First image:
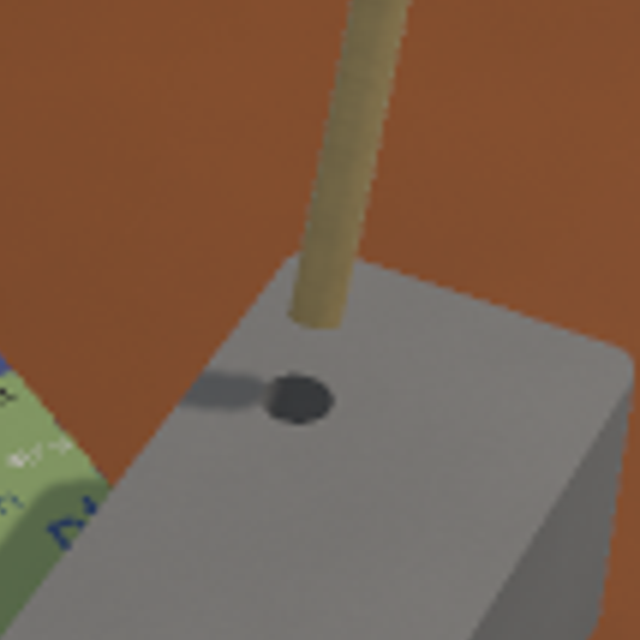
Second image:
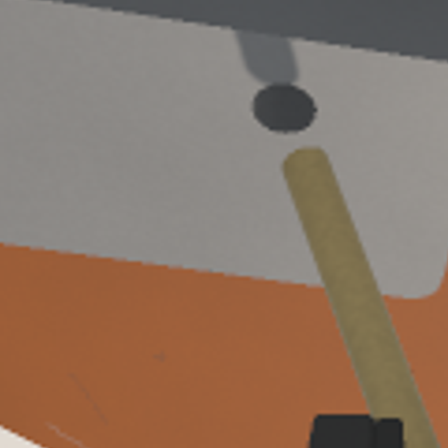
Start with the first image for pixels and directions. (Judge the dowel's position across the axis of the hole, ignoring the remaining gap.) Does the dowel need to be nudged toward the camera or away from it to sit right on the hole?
Toward it

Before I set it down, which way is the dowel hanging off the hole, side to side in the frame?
Right

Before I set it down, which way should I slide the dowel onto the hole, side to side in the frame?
Left

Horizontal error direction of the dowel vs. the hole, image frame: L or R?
R

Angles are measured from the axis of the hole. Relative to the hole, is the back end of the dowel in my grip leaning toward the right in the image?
Yes

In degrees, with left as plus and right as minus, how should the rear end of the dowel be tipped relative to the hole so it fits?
+6.8°

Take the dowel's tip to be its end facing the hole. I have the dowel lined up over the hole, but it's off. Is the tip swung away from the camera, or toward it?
Toward the camera.
